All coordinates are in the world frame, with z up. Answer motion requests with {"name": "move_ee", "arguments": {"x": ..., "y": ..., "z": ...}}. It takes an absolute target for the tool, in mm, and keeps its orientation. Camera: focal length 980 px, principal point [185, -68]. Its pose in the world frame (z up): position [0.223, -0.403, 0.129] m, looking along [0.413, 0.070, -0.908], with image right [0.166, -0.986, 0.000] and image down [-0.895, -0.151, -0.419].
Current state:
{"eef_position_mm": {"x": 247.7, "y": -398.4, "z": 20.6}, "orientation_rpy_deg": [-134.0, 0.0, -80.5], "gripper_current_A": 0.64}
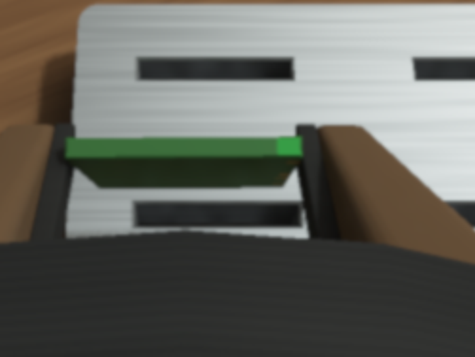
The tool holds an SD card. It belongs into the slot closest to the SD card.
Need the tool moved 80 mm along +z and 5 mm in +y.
{"name": "move_ee", "arguments": {"x": 247.7, "y": -393.4, "z": 100.6}}
